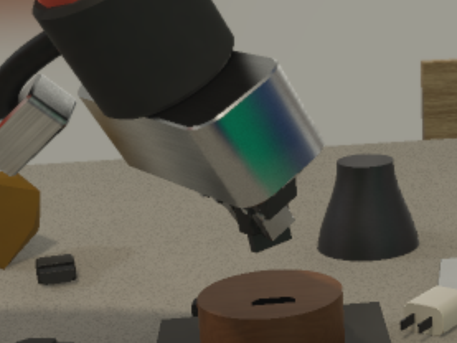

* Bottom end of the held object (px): [270, 244]
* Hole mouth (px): [273, 300]
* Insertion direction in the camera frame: [0.01, 0.97, 0.24]
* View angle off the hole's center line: 69.8°
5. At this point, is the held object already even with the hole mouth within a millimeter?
No
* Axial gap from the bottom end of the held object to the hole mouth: 34.0 mm
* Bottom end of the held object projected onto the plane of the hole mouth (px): [273, 304]
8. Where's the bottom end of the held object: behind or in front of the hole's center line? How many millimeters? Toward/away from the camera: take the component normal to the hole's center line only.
Hard to tell from this view: probably between 8.0 mm in front and 4.0 mm behind. A closer look or another angle would help.
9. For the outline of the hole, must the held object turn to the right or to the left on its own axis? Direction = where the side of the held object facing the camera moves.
Left
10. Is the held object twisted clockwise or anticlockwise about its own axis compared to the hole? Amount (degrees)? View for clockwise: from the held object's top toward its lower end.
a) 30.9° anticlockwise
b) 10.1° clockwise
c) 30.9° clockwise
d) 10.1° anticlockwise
a
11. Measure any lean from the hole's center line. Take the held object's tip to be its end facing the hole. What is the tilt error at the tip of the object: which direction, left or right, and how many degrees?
Right, 8.8°
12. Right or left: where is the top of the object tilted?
left
